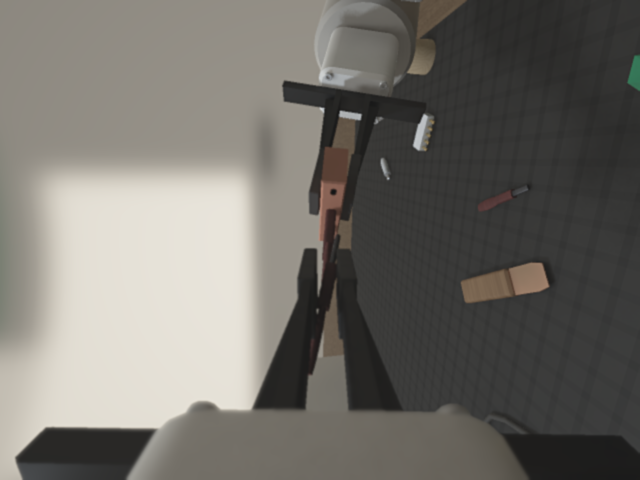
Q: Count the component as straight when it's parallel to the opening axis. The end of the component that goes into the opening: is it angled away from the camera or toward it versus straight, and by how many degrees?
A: Away from the camera, 4°

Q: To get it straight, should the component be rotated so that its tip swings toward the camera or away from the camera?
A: Toward the camera

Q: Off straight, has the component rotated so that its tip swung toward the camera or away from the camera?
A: Away from the camera

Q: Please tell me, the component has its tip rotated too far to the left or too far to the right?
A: Too far to the right.

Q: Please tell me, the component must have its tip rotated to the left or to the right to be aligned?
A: To the left.

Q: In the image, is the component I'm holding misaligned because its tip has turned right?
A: Yes

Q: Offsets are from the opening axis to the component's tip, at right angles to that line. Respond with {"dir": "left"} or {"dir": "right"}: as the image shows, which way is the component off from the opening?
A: {"dir": "right"}

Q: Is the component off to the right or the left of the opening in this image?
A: The right

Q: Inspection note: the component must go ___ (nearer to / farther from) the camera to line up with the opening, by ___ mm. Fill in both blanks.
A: Nearer to, 4.3 mm
